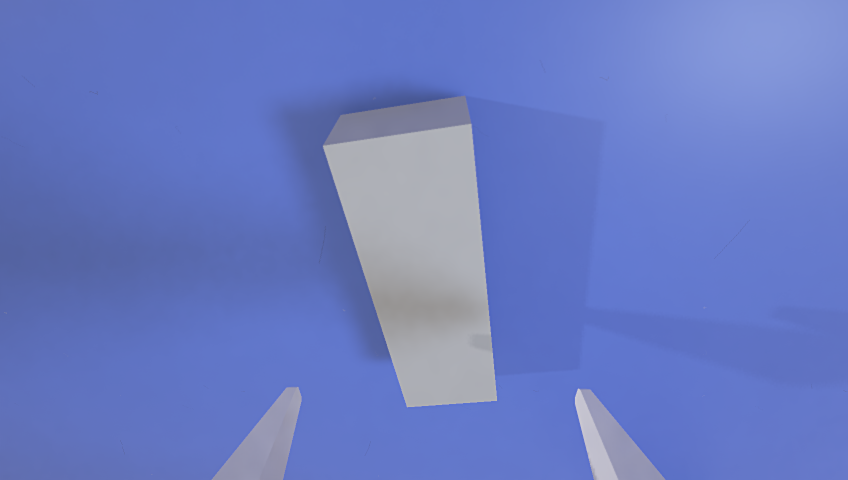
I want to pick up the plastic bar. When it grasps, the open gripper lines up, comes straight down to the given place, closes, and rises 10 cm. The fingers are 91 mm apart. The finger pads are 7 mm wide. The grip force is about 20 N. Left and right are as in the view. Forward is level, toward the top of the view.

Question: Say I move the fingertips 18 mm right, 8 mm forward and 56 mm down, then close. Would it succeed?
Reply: Yes.

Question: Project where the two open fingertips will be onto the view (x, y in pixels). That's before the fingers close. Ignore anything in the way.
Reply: [373, 267] and [585, 267]
